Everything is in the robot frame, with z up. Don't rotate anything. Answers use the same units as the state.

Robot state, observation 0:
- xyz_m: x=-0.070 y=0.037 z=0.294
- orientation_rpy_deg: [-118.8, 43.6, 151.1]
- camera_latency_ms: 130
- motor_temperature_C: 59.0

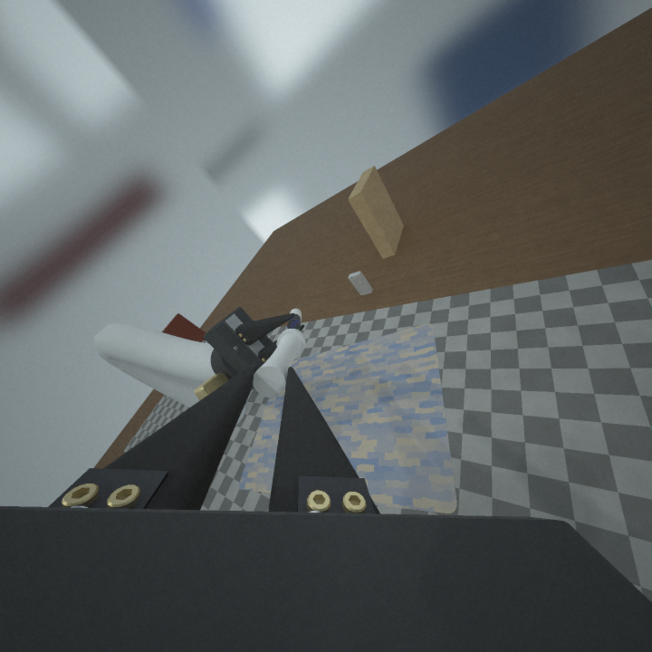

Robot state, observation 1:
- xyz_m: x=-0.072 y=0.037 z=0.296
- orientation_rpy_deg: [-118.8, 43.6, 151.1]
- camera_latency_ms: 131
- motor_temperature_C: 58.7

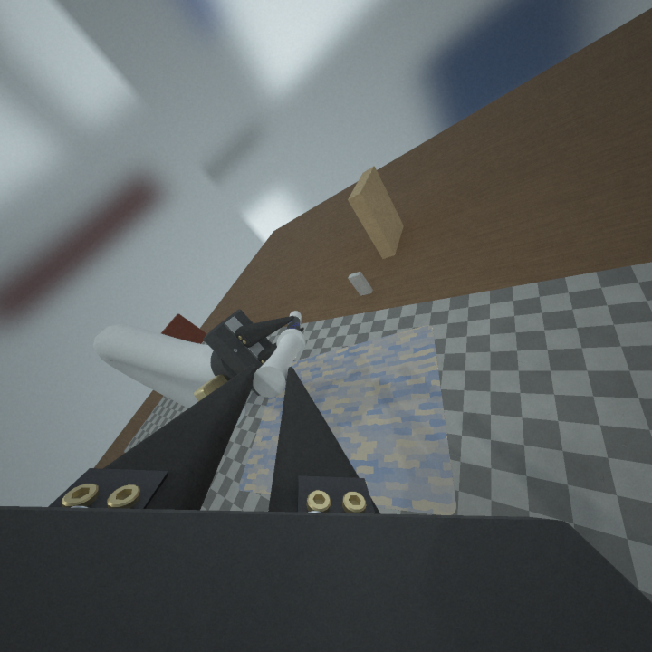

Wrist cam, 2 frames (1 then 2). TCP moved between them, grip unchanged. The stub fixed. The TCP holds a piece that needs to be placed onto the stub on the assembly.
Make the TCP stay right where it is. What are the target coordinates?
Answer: x=-0.072 y=0.037 z=0.296
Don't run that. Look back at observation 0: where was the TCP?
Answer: x=-0.070 y=0.037 z=0.294
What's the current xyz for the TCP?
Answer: x=-0.072 y=0.037 z=0.296
